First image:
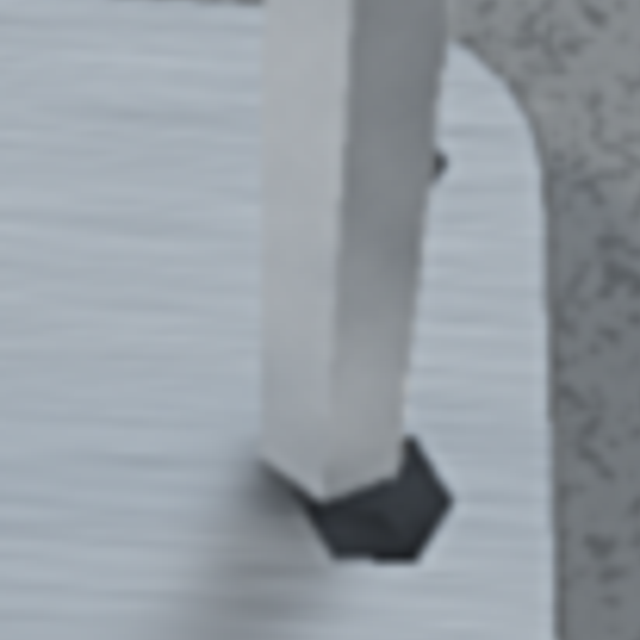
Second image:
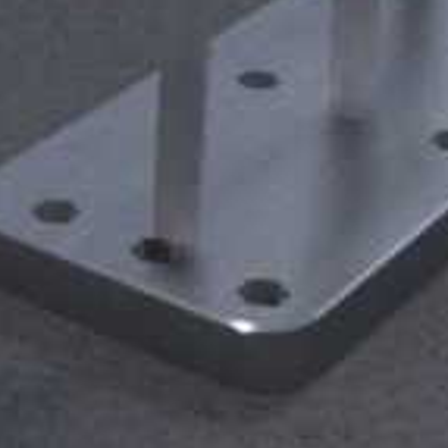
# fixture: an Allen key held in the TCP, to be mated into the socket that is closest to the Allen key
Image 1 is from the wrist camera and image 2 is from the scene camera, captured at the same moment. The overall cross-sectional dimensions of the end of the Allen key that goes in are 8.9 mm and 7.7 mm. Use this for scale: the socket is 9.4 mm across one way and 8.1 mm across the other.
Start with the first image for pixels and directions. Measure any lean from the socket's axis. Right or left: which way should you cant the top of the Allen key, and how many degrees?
Right, 5.9 degrees

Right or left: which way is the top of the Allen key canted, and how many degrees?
Left, 5.9 degrees

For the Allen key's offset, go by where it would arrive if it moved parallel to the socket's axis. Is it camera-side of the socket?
No.

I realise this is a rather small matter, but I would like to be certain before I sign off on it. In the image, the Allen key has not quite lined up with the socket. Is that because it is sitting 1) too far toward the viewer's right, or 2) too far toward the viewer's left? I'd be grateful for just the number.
2

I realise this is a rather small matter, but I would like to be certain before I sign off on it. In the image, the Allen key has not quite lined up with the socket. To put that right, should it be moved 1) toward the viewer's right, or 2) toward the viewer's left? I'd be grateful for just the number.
1

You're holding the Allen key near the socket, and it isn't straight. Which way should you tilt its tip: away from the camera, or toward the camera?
toward

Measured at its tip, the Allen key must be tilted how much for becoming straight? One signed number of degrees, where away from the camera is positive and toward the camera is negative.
-3.2°

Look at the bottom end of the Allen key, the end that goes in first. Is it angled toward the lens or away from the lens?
away

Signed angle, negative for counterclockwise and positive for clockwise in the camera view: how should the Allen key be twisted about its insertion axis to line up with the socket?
22.0°

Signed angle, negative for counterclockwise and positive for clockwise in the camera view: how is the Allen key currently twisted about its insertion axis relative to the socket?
-22.0°

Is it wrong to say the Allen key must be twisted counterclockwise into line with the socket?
Yes
